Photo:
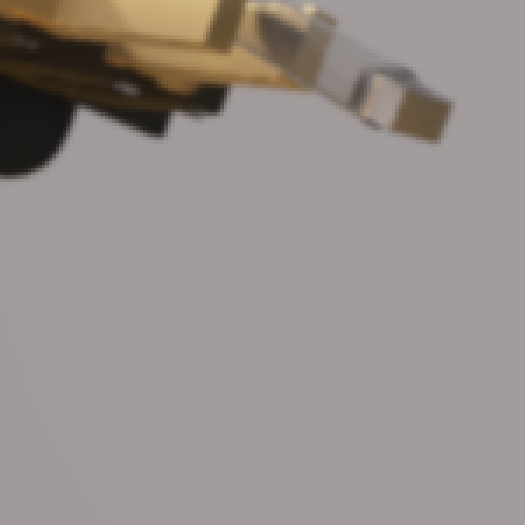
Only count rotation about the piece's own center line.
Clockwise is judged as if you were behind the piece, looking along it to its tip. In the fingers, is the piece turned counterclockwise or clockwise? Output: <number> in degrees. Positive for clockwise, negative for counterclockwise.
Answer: 7

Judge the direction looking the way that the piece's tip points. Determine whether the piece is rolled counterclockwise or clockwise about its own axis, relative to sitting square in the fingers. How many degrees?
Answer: 7° clockwise
